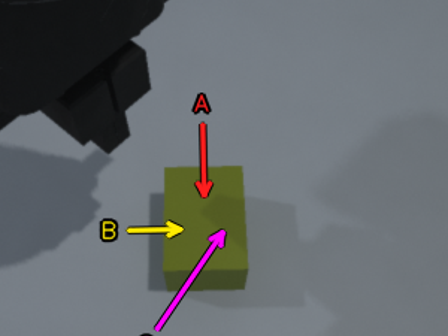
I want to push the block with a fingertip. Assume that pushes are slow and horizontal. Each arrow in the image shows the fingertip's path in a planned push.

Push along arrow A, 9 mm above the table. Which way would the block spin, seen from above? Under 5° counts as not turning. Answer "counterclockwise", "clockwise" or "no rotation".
no rotation
